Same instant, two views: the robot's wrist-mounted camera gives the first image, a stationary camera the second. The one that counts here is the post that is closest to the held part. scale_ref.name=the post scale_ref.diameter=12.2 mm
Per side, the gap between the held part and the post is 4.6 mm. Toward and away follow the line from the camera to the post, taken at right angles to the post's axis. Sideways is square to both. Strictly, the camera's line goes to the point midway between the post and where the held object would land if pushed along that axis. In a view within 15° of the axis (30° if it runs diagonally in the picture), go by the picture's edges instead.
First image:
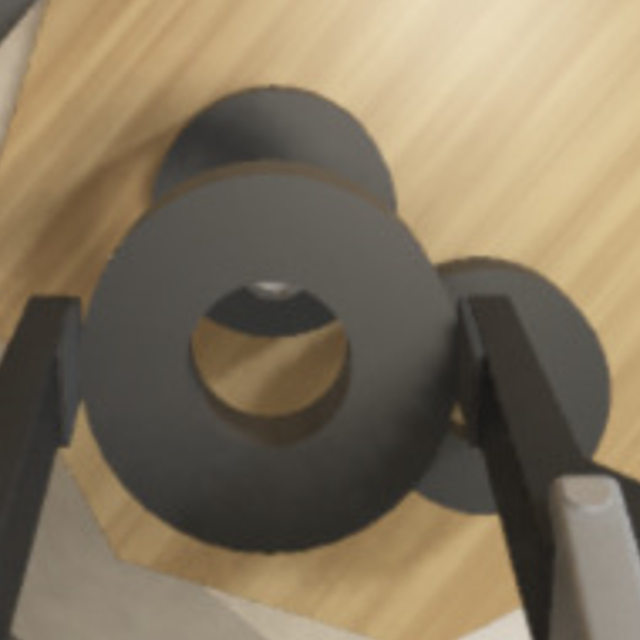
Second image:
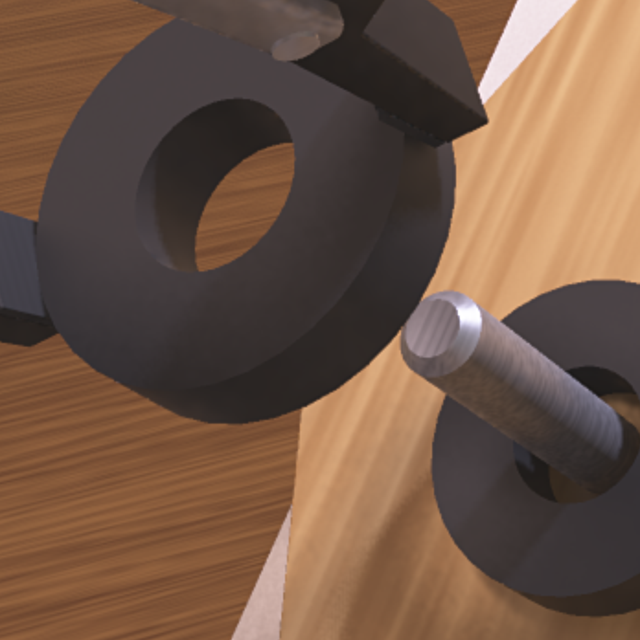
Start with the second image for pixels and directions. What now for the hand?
It's lined up and straight, so slide it straight on.
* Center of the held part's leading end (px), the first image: [269, 338]
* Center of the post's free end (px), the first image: [274, 266]
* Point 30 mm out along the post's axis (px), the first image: [275, 315]
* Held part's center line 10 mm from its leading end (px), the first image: [269, 360]
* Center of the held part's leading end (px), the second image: [271, 225]
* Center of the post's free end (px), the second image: [432, 328]
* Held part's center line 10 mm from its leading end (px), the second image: [223, 191]
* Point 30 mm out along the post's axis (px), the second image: [310, 239]
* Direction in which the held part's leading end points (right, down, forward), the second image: [0.43, 0.35, 0.83]
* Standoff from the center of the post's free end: 37.4 mm
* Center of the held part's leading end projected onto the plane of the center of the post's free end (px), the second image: [428, 338]
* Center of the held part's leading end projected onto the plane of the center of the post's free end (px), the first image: [269, 273]
